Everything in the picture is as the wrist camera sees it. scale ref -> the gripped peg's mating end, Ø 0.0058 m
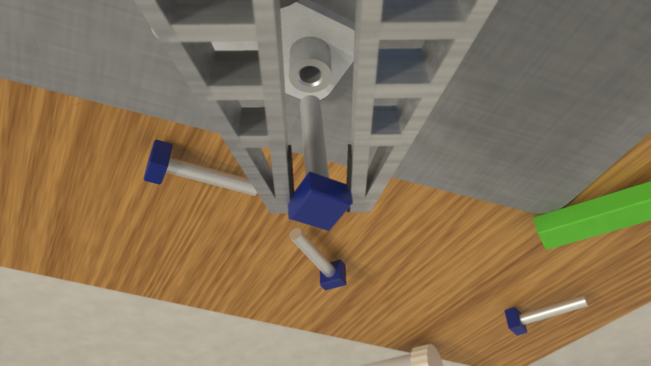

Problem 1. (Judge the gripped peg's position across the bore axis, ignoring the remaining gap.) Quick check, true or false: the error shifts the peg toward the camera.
False

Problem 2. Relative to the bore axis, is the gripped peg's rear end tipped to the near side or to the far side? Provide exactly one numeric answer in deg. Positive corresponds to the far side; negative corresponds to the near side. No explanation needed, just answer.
-5

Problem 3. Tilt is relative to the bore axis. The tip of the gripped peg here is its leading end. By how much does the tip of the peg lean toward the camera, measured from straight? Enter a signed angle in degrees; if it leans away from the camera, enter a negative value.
-5°

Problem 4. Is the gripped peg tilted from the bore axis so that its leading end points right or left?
Left

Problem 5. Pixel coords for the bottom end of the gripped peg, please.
[310, 103]

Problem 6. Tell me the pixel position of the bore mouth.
[310, 76]

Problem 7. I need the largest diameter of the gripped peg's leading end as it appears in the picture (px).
21

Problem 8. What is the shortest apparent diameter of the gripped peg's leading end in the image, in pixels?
16

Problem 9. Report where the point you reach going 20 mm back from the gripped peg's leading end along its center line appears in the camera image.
[314, 151]

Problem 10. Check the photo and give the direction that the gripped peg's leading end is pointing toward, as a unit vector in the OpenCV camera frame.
[-0.08, -0.71, 0.70]

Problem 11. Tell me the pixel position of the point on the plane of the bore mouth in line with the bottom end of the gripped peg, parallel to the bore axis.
[310, 78]
